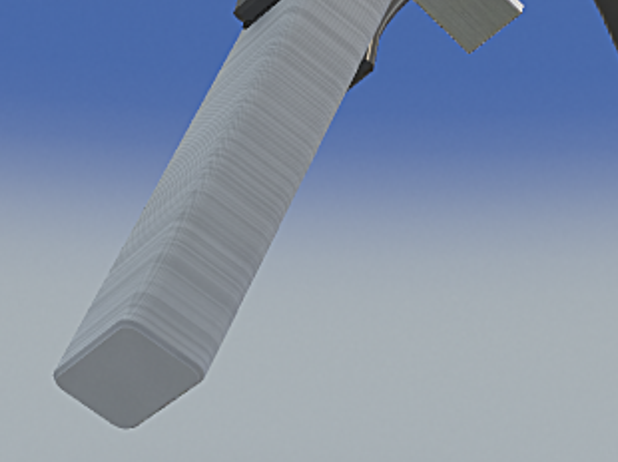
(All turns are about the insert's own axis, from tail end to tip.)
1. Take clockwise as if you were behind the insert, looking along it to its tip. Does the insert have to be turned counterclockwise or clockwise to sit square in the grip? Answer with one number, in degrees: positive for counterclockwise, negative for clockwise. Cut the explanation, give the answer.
7
